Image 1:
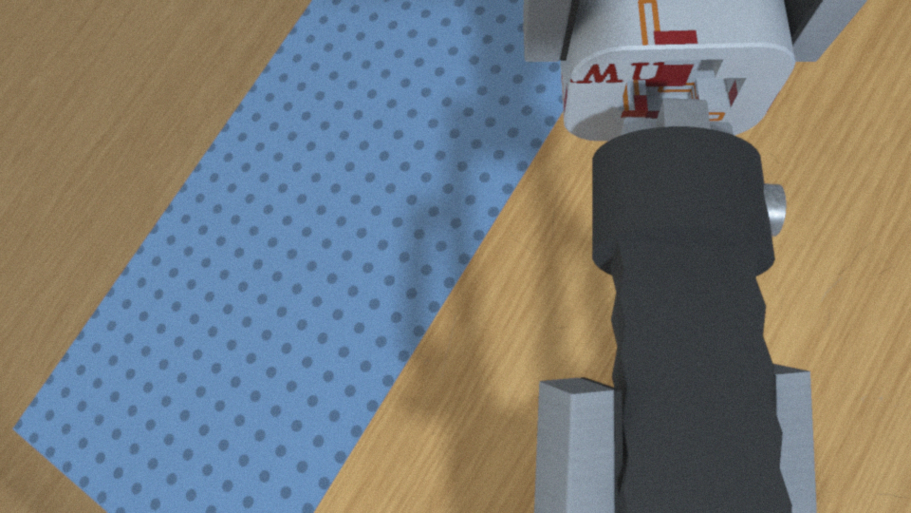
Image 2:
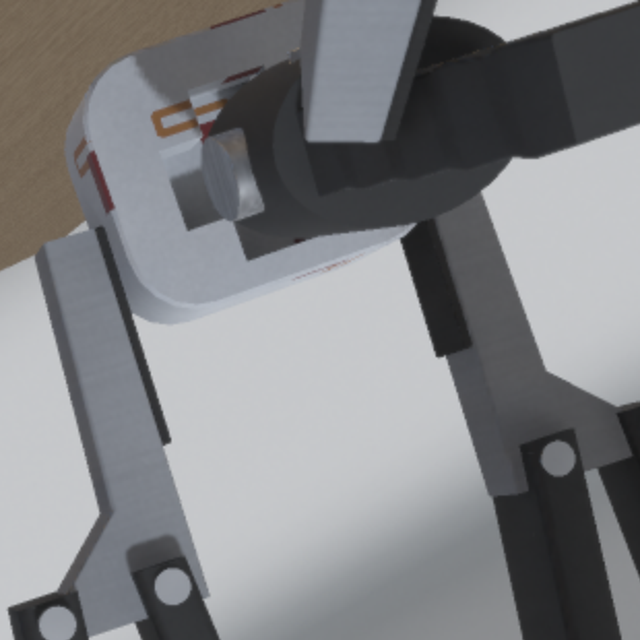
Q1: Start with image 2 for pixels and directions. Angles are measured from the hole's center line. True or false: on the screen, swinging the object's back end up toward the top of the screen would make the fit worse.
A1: False
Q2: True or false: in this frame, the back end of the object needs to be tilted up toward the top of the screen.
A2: True
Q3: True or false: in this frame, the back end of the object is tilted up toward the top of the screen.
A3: False
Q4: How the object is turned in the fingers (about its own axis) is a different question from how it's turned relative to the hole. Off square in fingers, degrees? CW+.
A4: -19°
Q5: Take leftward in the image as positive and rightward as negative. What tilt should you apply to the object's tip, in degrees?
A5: -7°
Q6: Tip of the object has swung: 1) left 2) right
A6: 1
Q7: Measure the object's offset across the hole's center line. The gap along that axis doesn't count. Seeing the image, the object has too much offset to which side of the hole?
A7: The right
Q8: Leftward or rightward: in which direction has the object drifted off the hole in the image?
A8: Rightward
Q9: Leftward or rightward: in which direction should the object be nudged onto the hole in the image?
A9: Leftward
